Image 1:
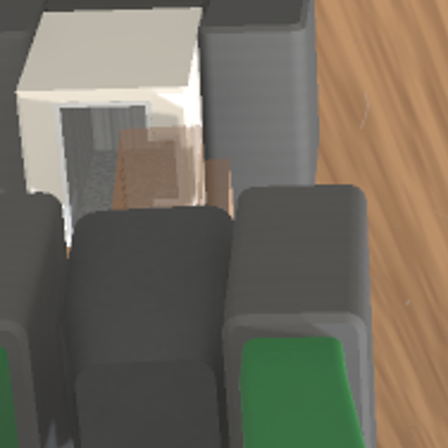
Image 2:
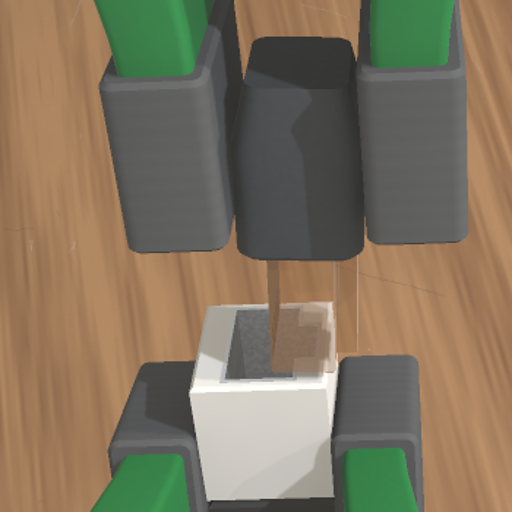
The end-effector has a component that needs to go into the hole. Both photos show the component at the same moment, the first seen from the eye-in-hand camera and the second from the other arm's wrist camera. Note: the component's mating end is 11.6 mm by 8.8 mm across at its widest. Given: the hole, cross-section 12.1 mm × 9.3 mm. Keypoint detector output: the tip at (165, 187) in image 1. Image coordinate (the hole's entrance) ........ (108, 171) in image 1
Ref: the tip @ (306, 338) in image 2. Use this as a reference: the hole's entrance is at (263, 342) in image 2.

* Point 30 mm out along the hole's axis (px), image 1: (58, 380)
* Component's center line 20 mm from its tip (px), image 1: (156, 321)
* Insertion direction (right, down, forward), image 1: [0.04, -0.38, 0.92]
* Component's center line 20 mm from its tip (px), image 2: (302, 181)
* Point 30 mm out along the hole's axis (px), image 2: (233, 98)
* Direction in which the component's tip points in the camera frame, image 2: [-0.02, 0.85, 0.53]
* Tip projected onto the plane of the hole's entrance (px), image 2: (307, 347)
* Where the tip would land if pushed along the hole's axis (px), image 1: (167, 180)
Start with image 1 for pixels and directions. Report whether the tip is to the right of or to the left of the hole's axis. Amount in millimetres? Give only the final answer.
5.0 mm right
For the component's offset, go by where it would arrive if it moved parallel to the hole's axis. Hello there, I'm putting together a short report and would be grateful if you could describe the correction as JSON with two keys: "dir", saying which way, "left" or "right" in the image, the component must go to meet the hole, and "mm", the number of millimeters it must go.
{"dir": "left", "mm": 5.0}
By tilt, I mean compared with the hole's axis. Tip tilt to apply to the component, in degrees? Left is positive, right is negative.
-3°
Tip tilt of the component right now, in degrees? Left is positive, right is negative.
+3°
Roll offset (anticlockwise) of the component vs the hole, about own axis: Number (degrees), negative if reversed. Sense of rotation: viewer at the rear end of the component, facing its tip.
0
